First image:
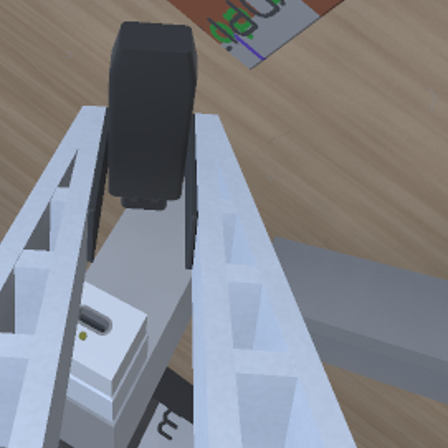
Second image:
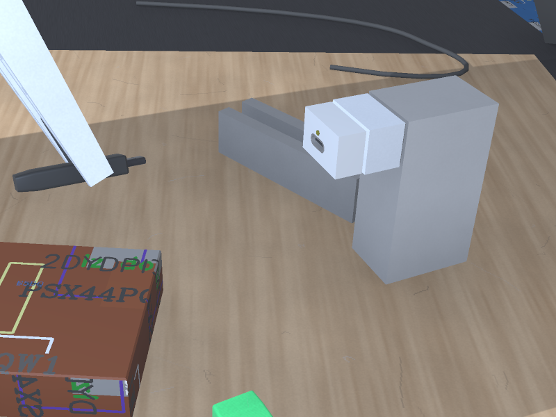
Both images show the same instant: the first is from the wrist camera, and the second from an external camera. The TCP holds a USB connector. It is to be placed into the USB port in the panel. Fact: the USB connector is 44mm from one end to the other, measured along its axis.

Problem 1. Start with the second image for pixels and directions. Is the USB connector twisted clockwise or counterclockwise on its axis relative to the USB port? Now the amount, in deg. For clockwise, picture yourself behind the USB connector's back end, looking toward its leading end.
counterclockwise, 24.7 degrees
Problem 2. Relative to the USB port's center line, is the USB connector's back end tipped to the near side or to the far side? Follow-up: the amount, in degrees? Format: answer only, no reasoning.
far side, 0.8 degrees
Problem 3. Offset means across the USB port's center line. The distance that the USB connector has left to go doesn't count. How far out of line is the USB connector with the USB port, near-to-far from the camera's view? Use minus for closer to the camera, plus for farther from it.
+10.7 mm
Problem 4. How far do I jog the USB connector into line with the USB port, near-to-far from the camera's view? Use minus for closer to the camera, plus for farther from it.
-10.7 mm
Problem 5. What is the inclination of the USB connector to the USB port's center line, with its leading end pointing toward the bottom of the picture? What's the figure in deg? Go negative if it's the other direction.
0.5
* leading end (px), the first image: [143, 204]
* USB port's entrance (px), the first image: [92, 319]
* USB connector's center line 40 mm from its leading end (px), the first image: [154, 57]
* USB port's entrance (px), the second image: [317, 143]
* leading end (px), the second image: [143, 159]
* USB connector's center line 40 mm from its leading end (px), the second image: [28, 181]
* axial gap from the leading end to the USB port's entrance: 63.5 mm
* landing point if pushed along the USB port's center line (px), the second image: [302, 128]
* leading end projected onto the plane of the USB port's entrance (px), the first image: [137, 344]
